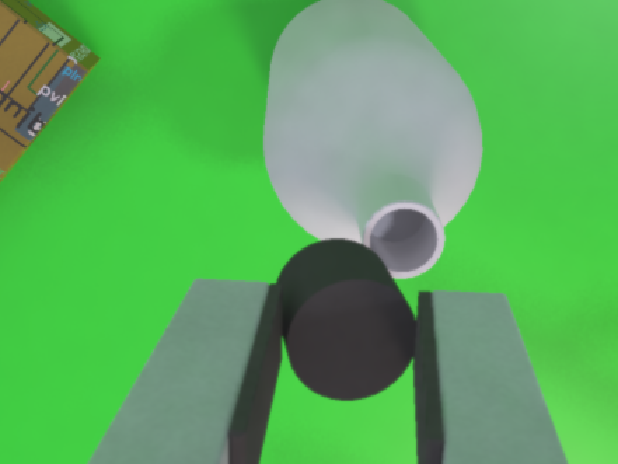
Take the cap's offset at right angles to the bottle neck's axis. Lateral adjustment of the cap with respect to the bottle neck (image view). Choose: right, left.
Right
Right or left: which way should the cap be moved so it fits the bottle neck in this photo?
right
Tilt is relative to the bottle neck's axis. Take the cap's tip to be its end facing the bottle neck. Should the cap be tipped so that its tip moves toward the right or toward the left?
Its tip should move toward the right.
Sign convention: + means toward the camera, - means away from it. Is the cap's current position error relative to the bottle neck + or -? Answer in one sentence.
The error is -.
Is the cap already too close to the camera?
No
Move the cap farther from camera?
No
